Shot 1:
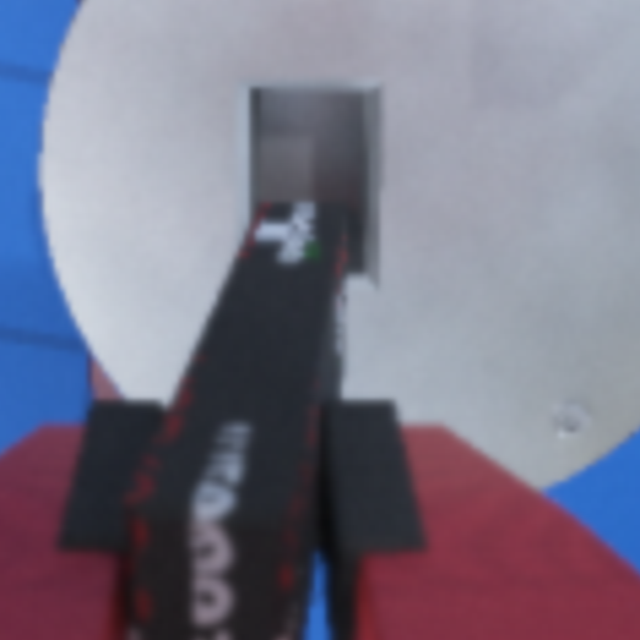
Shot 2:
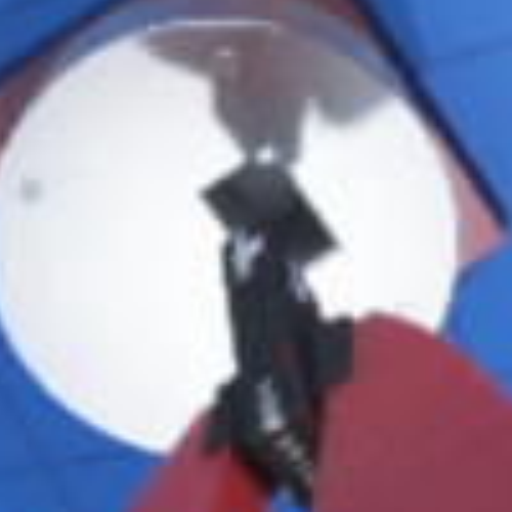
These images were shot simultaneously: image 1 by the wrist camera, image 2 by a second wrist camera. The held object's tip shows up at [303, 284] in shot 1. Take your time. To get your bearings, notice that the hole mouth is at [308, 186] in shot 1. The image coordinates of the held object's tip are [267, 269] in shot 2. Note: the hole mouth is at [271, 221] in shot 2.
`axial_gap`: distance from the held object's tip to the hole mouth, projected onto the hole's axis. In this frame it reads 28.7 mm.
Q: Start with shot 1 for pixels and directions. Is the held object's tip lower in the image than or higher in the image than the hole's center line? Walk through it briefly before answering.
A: Leading end at [303, 284], hole at [308, 186]
Gap along the axis ≈ 28.7 mm
Pushed straight in, it lands at [307, 212]
Its miss has a component of 25.3 px down in the image
Scale that way ≈ 8.08 px/mm
Offset = 25.3 / 8.08 = 3.1 mm
=> Lower
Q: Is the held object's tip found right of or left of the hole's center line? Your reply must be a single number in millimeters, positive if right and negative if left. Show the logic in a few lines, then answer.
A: Leading end at [303, 284], hole at [308, 186]
Gap along the axis ≈ 28.7 mm
Pushed straight in, it lands at [307, 212]
Its miss has a component of 1.1 px left
Scale that way ≈ 8.26 px/mm
Offset = 1.1 / 8.26 = 0.1 mm
=> -0.1
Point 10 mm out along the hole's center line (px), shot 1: [307, 207]
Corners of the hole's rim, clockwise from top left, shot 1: [248, 90], [371, 91], [367, 280], [247, 278]
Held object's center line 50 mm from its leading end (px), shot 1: [243, 513]
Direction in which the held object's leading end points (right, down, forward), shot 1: [0.12, -0.19, 0.97]
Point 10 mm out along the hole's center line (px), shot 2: [273, 241]
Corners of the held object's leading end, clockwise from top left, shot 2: [221, 244], [259, 219], [312, 292], [276, 316]
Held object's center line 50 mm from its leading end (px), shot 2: [301, 411]
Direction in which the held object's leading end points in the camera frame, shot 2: [-0.15, -0.24, 0.96]
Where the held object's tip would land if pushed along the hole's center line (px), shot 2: [262, 207]
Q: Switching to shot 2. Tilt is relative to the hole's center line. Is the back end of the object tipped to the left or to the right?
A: right
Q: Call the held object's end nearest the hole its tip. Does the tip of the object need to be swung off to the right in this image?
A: Yes.
